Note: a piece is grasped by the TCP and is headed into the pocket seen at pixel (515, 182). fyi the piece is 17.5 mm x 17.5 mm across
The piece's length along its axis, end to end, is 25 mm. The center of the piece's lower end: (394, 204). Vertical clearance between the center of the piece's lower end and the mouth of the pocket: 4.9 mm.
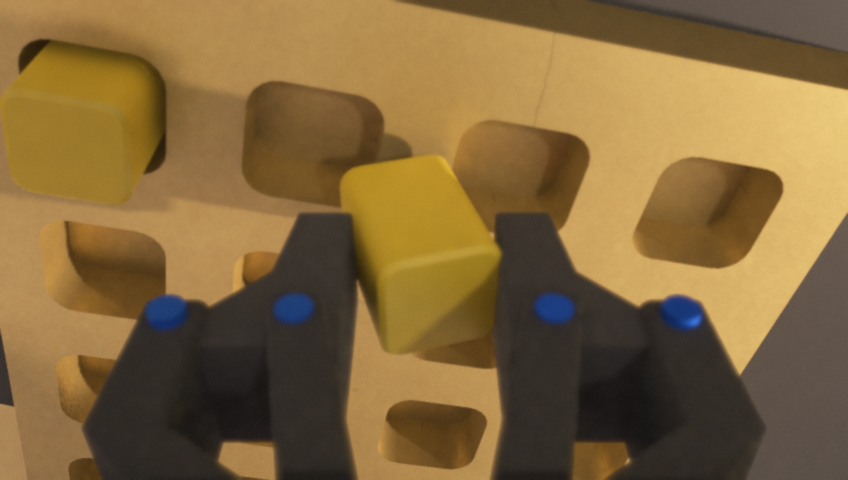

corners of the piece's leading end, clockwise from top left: (343, 170), (442, 154), (440, 234), (349, 251)
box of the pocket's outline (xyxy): [437, 114, 599, 243]
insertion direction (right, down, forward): [0.00, -0.62, 0.79]
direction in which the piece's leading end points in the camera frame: [-0.29, -0.59, 0.75]
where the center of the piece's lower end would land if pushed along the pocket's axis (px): (395, 187)
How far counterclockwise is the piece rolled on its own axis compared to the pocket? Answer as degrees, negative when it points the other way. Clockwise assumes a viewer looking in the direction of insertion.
+11
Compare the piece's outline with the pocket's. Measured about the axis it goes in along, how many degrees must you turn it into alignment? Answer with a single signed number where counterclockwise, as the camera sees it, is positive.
-11 degrees
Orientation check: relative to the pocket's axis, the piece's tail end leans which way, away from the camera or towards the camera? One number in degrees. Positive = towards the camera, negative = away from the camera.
-1
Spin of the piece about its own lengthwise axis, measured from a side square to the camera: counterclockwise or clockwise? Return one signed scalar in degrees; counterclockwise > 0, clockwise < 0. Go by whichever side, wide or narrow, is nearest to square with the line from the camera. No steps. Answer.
-19
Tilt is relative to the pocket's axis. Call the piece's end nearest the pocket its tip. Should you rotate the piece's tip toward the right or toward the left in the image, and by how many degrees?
Toward the right, 17°
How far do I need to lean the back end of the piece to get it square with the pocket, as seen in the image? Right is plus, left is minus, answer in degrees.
-17°
